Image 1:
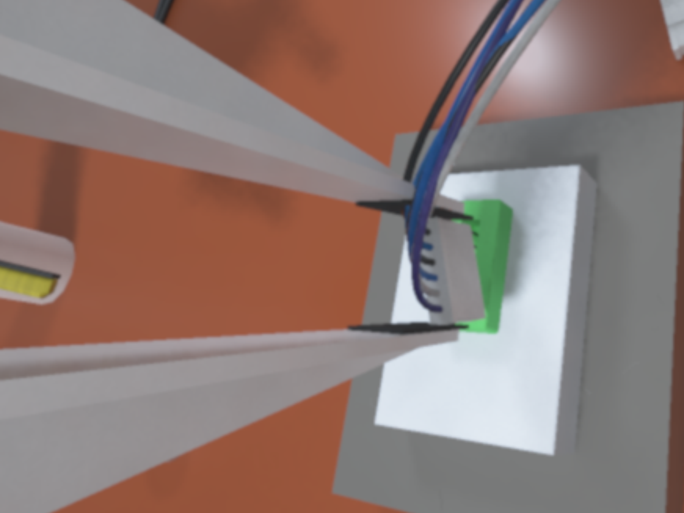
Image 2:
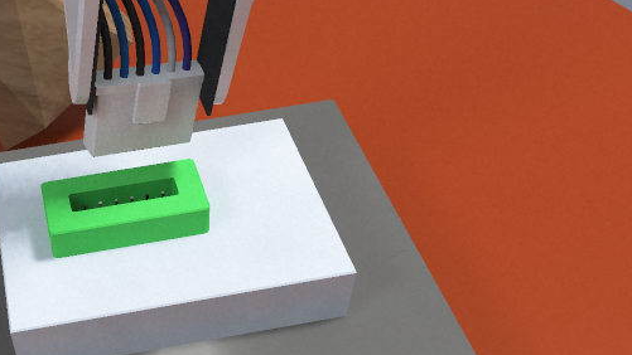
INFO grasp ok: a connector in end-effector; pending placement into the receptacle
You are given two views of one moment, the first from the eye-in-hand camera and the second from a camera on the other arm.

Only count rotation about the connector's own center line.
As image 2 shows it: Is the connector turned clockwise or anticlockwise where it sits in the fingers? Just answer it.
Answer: anticlockwise
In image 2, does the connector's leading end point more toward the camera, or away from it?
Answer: away
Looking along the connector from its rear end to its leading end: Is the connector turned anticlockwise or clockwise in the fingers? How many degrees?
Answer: 13 deg anticlockwise
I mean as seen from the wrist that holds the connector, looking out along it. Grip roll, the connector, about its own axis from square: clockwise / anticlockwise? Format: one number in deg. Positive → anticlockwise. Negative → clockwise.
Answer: 13
